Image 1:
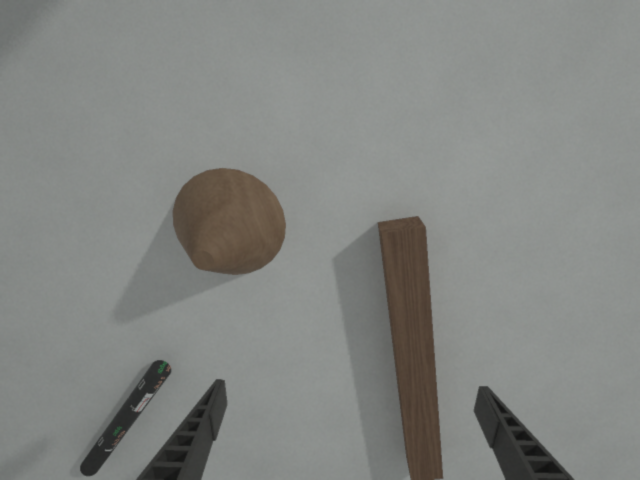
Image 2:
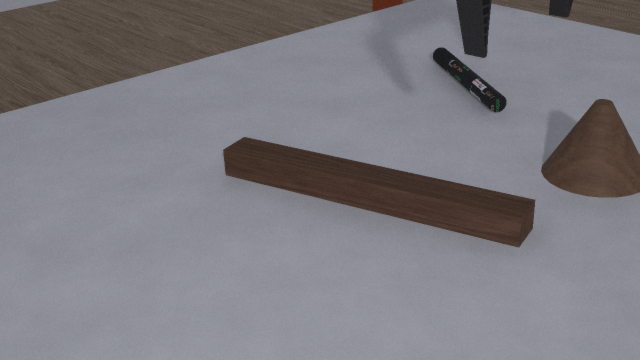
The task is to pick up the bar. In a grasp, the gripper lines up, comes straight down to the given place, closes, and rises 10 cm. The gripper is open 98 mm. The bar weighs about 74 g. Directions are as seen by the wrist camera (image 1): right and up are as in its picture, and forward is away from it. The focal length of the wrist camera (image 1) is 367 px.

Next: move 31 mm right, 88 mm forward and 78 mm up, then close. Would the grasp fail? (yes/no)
yes

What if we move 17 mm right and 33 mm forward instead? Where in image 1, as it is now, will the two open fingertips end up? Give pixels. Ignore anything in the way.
(277, 364) and (481, 368)

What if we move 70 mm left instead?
(50, 391) and (297, 398)
